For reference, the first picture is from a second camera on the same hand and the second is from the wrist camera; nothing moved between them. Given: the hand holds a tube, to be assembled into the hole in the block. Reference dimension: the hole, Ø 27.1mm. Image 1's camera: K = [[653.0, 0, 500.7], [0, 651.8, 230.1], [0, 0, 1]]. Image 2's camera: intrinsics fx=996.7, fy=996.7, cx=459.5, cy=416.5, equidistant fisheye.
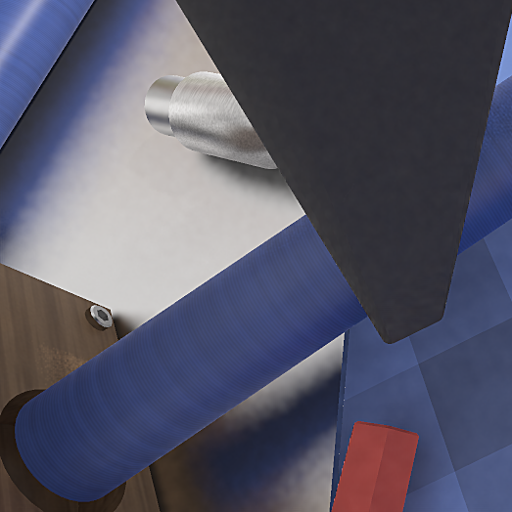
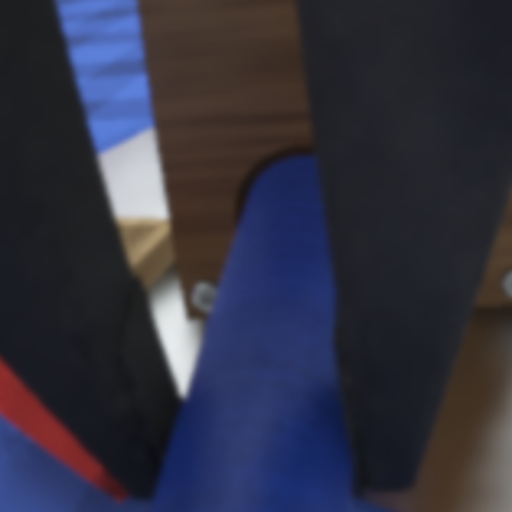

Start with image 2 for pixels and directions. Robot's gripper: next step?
It's lined up and straight, so guide it straight in.
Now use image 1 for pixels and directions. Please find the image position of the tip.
x=69, y=446
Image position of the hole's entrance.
x=67, y=453
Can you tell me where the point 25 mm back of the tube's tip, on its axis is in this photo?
x=187, y=367
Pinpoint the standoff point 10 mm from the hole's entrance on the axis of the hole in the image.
x=113, y=422
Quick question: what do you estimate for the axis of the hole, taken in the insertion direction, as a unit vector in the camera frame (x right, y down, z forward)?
[-0.83, 0.56, -0.02]
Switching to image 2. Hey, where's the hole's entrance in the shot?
x=309, y=215
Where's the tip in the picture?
x=307, y=213
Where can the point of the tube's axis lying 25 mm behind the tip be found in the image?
x=293, y=279
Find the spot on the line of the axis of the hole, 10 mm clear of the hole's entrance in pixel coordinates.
x=304, y=239
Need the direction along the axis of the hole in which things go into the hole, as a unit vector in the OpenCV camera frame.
[-0.05, -0.58, 0.81]
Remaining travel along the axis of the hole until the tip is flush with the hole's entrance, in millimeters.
1.9 mm
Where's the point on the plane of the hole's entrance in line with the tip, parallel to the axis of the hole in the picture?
x=308, y=208
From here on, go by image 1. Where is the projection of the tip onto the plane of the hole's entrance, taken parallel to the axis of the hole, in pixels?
x=60, y=453
